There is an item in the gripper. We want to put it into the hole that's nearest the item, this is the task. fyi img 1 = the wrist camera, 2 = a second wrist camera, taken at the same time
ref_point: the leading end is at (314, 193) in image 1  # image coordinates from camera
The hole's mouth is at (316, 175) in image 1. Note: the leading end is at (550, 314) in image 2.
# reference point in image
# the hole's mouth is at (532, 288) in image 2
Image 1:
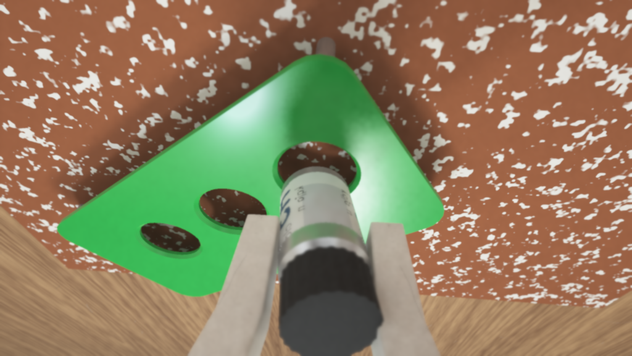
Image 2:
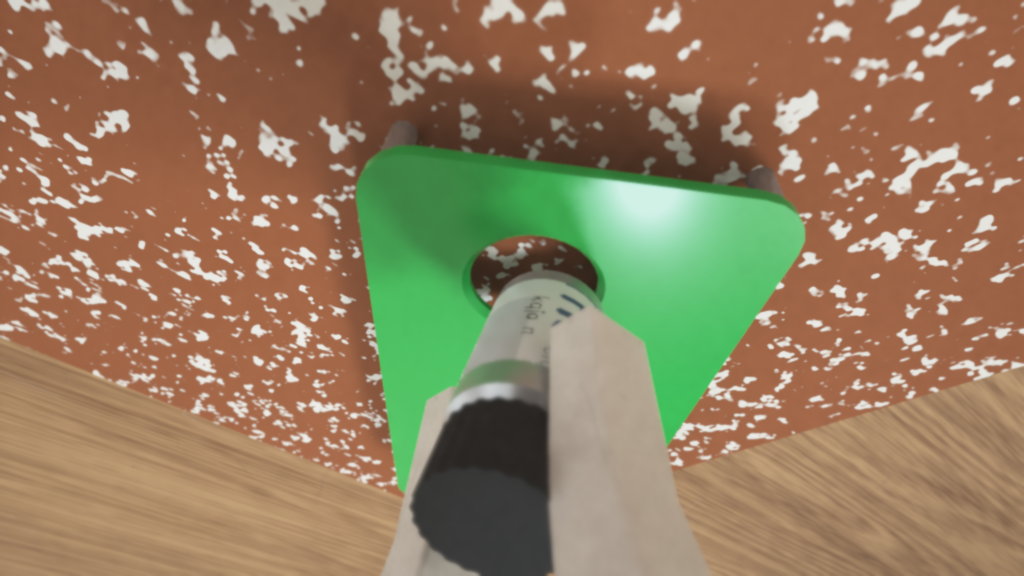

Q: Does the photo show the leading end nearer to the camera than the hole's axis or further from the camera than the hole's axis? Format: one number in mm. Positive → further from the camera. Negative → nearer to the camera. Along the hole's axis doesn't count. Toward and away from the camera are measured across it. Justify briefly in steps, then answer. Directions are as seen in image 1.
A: Image 1: leading end at (314, 193), hole at (316, 175)
Image 2: leading end at (550, 314), hole at (532, 288)
Let g be the gap along the axis, d the offset away from image 1's camera, and s the offset to the right in image 1
s ≈ -0.1 mm
In image 1 it looks 5.8 mm out along the axis: 0.73 g + 0.69 d = 5.8
In image 2 it looks 3.8 mm across the axis (right is positive): 0.73 d + 0.69 s = 3.8
Solving: g = 2.9 mm, d = 5.3 mm
So: 5.3
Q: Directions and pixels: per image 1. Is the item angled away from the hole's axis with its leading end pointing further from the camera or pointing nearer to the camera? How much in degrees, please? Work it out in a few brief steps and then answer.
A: If it were straight, the item would be seen about 50° from end-on
It's seen about 33° from end-on
Its back end leans 50 - 33 = 17° nearer to the camera, so its leading end points further from the camera
So: further, 17°
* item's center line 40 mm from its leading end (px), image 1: (327, 293)
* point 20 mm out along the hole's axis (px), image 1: (312, 228)
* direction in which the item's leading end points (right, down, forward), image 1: [-0.06, -0.50, 0.87]
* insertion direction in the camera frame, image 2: [0.09, -0.73, 0.67]
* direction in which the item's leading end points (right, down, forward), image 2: [0.22, -0.49, 0.84]
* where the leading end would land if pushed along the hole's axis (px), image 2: (550, 302)
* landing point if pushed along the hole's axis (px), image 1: (315, 186)
